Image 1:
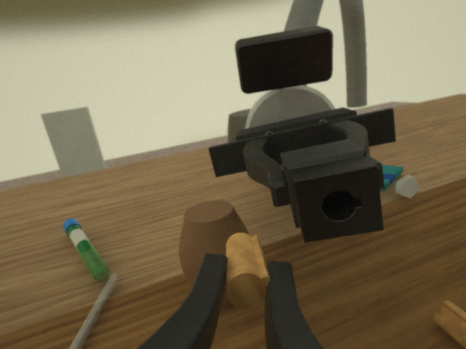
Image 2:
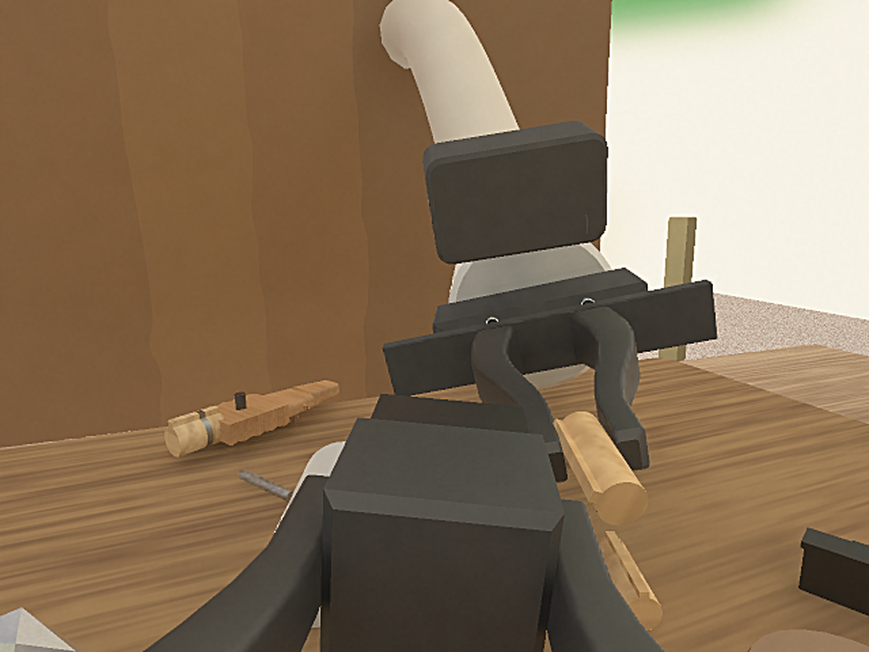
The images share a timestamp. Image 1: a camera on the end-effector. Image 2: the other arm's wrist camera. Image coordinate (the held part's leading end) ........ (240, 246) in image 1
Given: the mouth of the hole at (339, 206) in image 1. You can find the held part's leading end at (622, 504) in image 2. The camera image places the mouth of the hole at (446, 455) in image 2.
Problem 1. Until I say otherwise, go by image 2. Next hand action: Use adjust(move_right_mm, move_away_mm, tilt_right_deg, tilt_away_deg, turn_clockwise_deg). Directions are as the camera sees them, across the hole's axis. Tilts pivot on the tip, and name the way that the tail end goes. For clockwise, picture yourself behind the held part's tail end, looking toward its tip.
adjust(-29.8, -17.4, 6, 7, 14)
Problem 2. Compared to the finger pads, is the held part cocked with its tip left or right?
right
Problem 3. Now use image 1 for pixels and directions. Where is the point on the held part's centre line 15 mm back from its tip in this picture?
(243, 268)
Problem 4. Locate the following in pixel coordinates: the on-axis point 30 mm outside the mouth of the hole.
(374, 260)
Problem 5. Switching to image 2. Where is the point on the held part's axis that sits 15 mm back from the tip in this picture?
(595, 458)
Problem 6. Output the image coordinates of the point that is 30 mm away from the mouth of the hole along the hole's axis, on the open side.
(452, 394)
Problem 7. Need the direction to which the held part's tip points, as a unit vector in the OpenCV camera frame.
[0.07, 0.35, -0.94]
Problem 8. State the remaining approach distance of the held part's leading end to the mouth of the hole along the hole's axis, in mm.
1.7 mm
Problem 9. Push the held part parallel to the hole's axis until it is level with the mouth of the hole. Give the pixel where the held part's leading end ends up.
(624, 509)
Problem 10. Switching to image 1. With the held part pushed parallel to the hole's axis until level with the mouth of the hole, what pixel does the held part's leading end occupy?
(240, 243)
